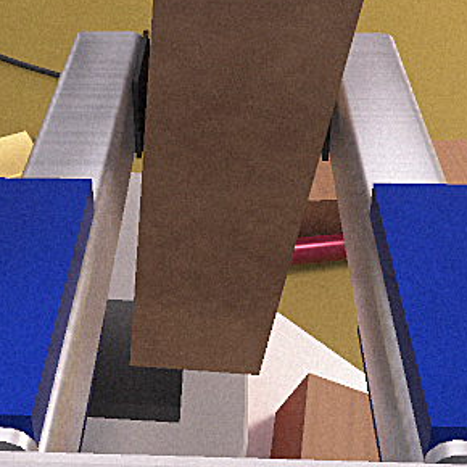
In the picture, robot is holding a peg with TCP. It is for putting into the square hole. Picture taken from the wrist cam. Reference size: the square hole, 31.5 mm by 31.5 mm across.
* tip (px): (196, 313)
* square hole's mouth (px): (119, 356)
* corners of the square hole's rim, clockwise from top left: (65, 296), (187, 303), (179, 423), (42, 414)
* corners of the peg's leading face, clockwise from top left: (140, 256), (257, 265), (259, 375), (129, 365)
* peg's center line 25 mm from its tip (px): (207, 248)
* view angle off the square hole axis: 30 deg
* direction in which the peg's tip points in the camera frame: [-0.08, 0.72, 0.69]
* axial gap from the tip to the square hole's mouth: 21.0 mm
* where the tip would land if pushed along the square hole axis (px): (194, 360)
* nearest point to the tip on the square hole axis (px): (116, 307)
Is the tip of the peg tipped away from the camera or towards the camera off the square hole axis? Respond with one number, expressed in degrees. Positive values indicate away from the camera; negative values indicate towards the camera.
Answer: 1
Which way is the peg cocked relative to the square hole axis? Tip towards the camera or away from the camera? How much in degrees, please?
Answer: 1 deg away
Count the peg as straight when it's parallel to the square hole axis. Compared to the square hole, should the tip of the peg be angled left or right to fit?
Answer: Right.
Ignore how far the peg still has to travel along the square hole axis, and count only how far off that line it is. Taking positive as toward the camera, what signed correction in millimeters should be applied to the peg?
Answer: -1.7 mm
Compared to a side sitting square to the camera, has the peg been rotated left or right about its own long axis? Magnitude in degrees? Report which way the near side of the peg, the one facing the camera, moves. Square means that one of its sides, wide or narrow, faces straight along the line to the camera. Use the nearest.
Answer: 6 deg right
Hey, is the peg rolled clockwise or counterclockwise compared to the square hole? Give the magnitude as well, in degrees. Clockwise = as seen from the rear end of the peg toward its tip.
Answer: 1 deg counterclockwise
